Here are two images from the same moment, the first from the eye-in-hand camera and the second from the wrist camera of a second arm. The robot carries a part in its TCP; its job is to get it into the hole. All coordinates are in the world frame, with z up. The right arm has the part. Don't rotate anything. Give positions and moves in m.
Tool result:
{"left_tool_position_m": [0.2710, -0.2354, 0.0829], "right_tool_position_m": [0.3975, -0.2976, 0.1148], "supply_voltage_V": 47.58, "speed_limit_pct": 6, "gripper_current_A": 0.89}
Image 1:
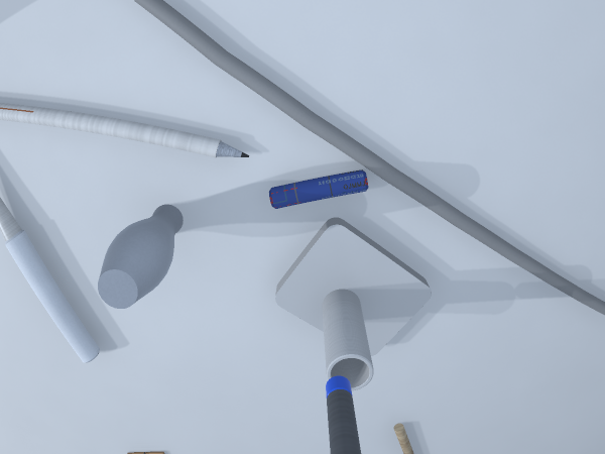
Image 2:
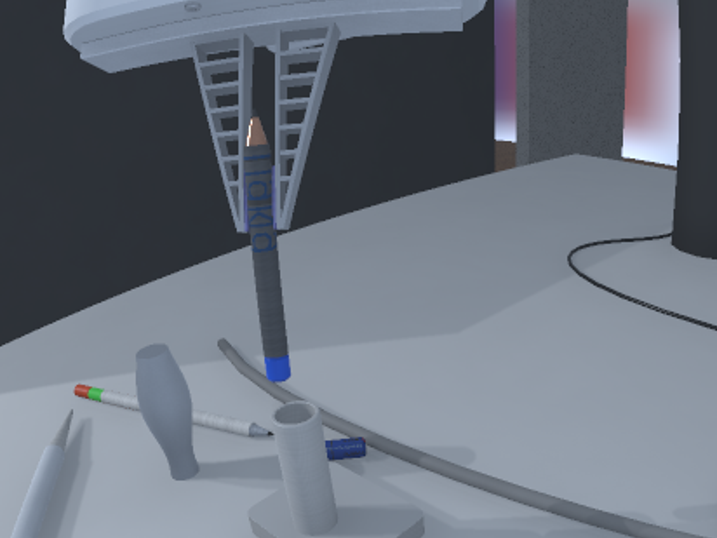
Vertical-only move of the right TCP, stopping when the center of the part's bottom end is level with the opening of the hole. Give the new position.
[0.3975, -0.2976, 0.1043]

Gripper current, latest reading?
0.89 A

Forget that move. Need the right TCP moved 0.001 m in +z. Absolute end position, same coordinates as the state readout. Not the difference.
[0.3975, -0.2976, 0.1158]
